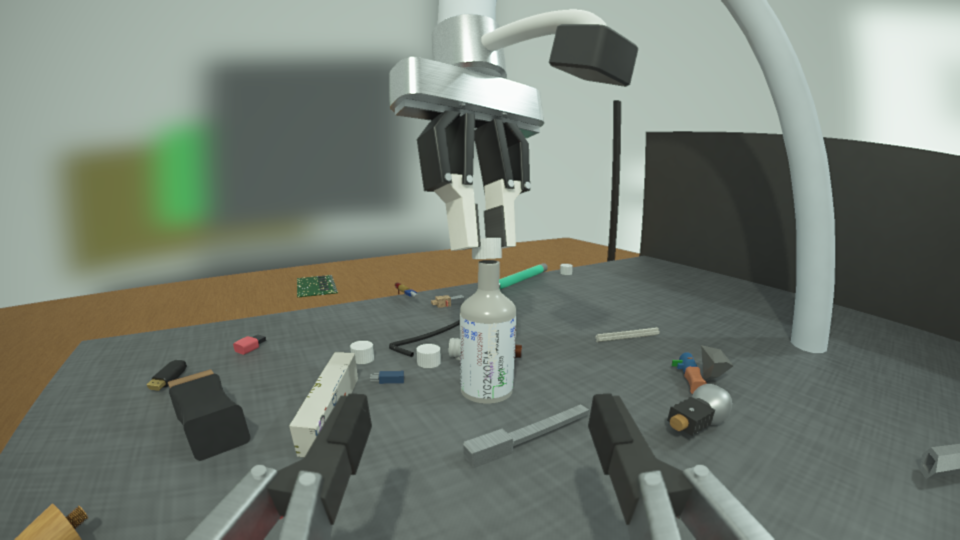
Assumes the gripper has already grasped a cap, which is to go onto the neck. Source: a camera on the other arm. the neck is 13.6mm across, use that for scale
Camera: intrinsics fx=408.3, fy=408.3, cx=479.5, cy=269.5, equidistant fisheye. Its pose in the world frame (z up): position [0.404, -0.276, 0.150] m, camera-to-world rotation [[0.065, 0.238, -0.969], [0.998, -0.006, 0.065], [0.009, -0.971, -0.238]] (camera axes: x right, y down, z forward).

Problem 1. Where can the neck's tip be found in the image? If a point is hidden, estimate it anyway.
[488, 262]

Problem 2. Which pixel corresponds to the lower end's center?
[487, 258]

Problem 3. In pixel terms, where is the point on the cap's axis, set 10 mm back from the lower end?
[486, 242]

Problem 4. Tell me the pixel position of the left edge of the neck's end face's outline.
[478, 261]

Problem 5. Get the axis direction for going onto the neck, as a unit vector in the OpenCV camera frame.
[-0.01, 0.97, 0.24]

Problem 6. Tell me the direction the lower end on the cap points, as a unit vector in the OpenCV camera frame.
[0.05, 1.00, 0.05]

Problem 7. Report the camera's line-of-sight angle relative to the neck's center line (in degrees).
77

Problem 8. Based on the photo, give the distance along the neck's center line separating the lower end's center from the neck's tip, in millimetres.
2.0

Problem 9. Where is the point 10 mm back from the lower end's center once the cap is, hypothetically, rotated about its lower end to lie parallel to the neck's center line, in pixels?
[487, 242]

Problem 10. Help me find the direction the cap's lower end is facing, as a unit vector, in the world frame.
[0.19, 0.04, -0.98]

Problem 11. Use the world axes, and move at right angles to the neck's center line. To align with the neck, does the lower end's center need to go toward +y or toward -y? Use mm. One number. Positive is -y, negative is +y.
-1.1

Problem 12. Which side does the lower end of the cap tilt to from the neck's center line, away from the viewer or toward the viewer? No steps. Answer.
Toward

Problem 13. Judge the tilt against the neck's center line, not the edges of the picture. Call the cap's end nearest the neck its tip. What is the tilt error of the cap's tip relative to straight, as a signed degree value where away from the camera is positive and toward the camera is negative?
-11°

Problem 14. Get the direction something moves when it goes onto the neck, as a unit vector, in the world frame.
[0.00, 0.00, -1.00]

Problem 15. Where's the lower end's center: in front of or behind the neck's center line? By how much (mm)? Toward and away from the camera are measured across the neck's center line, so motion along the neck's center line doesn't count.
Unclear from this view: somewhere between 2.0 mm in front and 10.0 mm behind. A closer look or another angle would help.

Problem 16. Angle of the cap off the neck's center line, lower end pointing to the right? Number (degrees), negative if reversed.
3

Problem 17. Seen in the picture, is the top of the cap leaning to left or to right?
left

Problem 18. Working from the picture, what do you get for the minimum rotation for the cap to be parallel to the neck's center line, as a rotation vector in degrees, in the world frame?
[-2, 11, 0]
